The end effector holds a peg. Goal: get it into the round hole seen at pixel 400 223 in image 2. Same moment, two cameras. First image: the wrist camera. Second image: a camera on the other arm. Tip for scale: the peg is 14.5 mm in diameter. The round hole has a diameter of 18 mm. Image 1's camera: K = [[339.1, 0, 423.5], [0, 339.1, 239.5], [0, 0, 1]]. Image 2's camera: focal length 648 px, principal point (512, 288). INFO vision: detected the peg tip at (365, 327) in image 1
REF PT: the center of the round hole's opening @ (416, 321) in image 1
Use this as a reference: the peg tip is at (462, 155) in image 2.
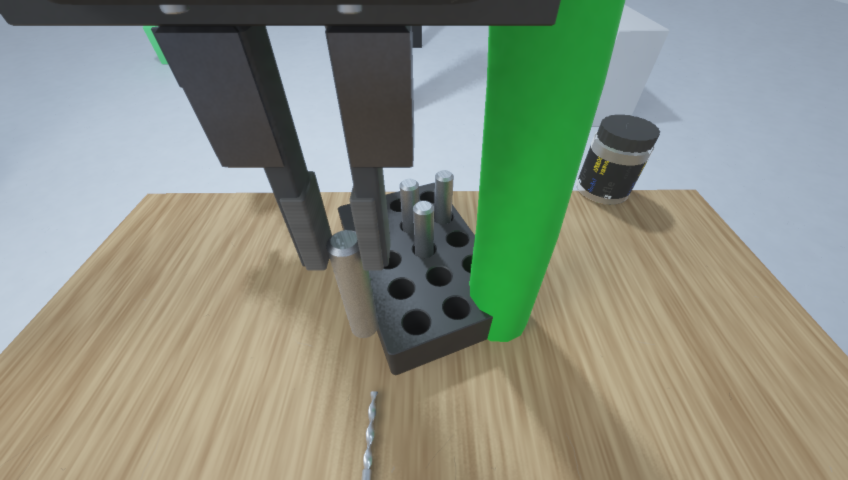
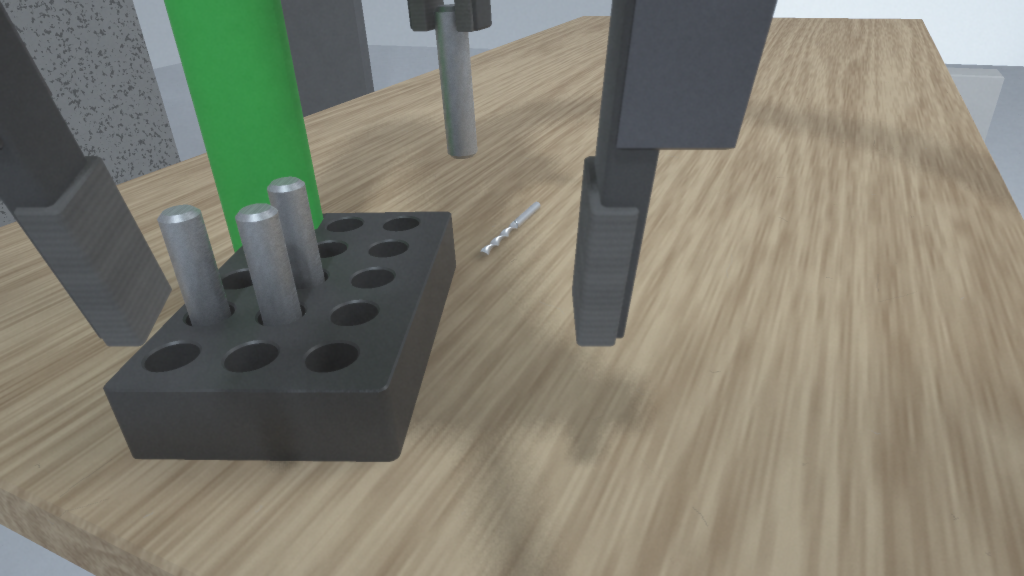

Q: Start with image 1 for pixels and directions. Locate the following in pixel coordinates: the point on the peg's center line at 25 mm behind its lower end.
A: (358, 301)

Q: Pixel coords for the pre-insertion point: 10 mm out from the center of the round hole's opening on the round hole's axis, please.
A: (415, 313)

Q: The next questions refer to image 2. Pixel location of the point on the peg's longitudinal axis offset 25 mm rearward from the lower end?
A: (458, 103)

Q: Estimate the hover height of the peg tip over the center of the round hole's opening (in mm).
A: 31

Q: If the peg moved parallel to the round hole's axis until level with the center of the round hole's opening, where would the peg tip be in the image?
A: (467, 214)

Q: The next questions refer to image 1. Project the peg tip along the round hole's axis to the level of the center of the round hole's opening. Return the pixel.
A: (372, 353)

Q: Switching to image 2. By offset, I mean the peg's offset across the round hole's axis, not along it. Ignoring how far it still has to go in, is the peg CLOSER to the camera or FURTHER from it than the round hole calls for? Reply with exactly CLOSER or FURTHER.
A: FURTHER

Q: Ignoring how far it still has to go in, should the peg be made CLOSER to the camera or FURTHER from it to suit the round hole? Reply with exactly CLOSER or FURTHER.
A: CLOSER

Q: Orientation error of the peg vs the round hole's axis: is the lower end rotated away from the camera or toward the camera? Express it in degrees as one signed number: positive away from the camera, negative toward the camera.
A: -0.3
